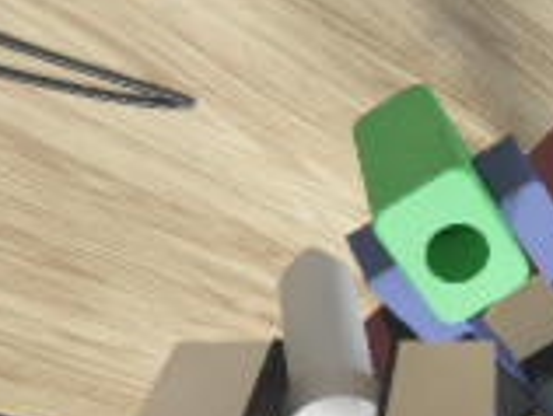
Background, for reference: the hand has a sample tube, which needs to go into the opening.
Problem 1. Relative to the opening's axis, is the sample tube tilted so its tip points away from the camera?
No
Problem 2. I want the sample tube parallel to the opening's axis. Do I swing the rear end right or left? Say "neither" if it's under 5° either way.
neither
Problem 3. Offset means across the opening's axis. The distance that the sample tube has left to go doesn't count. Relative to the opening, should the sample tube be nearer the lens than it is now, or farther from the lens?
Farther
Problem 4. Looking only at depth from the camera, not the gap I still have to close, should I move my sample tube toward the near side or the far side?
Toward the far side.
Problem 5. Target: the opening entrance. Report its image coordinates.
(457, 254)
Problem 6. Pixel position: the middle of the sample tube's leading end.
(312, 254)
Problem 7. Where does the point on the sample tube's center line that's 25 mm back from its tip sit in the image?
(322, 324)
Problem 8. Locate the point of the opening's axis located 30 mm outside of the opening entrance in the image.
(479, 315)
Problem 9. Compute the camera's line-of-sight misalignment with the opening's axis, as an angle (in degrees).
27
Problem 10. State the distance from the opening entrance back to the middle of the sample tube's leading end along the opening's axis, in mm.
37.4
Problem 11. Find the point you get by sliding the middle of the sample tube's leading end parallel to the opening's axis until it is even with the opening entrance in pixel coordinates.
(305, 180)
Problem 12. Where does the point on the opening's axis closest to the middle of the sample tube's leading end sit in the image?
(486, 332)
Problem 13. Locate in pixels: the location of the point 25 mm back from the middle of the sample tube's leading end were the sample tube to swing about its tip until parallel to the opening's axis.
(319, 317)
